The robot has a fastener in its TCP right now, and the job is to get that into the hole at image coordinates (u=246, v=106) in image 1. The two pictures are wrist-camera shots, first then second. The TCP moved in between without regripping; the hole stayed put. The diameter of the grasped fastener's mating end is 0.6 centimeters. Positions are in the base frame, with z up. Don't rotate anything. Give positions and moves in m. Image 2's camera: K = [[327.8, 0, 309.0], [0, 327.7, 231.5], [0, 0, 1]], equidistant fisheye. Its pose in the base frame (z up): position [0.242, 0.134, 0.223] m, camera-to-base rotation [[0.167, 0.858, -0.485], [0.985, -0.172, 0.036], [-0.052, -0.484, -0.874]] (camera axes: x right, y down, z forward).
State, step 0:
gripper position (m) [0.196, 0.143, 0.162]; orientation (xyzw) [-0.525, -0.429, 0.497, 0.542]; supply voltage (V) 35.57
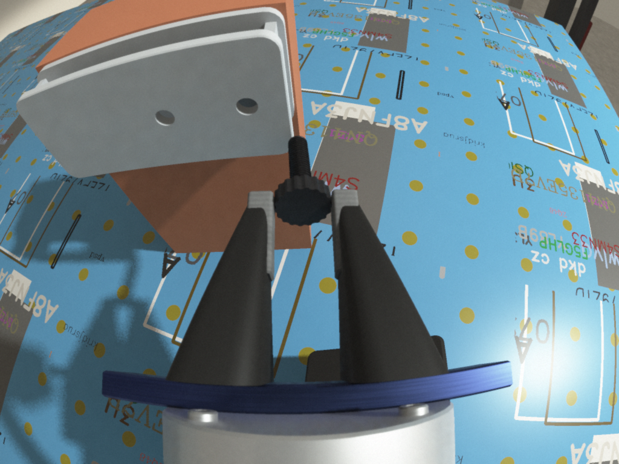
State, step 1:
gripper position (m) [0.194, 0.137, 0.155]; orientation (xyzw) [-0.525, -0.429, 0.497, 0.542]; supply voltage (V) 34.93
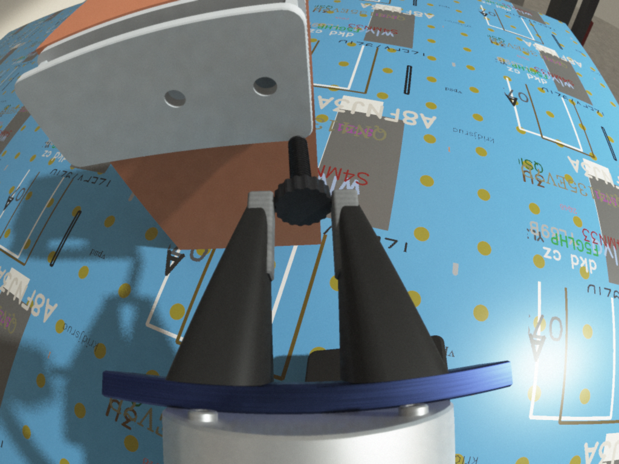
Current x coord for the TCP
0.194
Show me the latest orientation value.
[-0.525, -0.429, 0.497, 0.542]
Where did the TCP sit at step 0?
[0.196, 0.143, 0.162]
